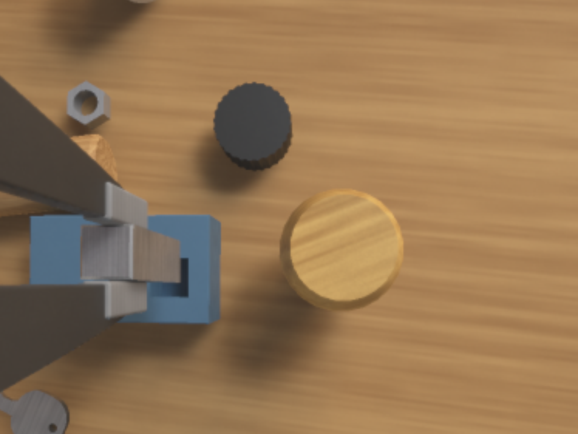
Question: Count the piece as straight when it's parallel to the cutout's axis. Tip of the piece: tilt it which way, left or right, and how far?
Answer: 1.7° to the left
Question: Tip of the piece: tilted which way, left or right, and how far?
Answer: 1.7° to the right
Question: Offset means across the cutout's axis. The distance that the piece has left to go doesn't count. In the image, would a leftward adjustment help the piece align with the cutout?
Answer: Yes
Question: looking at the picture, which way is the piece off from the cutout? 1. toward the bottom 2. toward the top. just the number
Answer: 2
